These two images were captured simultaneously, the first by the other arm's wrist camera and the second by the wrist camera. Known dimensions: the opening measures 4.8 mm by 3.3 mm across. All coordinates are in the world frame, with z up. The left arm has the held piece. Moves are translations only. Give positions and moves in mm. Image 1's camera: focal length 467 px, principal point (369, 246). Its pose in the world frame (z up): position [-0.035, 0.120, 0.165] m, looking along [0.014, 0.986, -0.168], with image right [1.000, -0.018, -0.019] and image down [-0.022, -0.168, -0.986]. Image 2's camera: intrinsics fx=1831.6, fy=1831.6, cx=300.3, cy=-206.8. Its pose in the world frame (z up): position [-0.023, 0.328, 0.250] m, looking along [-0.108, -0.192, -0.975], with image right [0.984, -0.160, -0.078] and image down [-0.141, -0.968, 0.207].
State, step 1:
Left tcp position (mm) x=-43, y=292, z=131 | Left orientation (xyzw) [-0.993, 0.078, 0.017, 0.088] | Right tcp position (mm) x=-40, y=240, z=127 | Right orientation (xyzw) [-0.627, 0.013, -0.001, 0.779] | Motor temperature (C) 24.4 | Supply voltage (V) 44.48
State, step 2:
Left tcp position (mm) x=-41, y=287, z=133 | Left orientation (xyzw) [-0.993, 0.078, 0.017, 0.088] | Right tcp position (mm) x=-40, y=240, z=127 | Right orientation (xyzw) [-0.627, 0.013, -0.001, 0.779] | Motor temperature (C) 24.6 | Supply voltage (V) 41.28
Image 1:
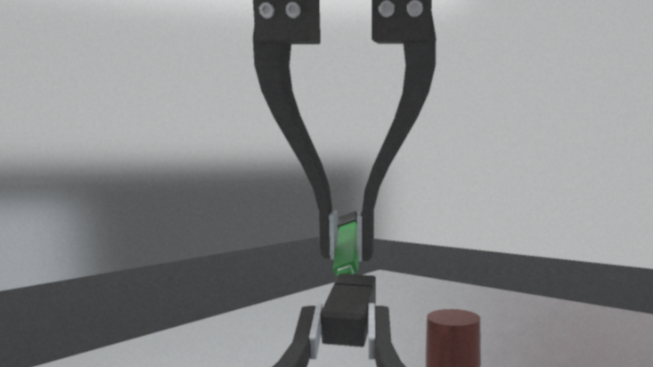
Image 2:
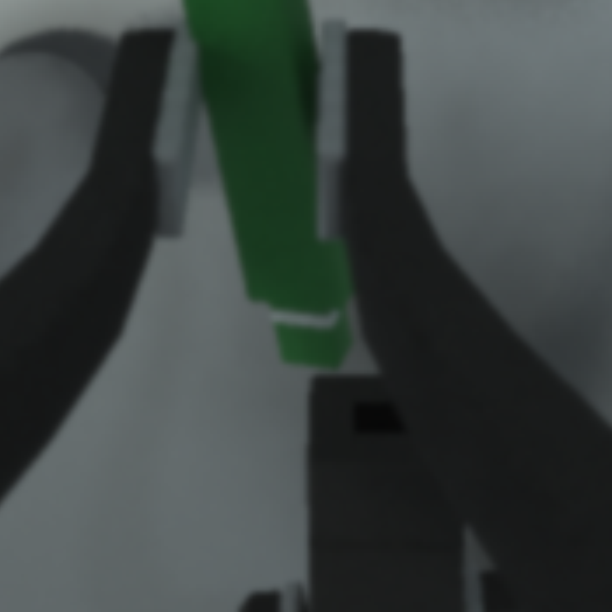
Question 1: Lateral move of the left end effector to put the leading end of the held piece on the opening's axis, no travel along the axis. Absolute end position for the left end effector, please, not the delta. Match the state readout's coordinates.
x=-36, y=286, z=132
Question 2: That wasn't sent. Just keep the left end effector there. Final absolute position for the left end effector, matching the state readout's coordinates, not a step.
x=-41, y=287, z=133
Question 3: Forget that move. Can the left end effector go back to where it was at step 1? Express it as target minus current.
x=-2, y=5, z=-2
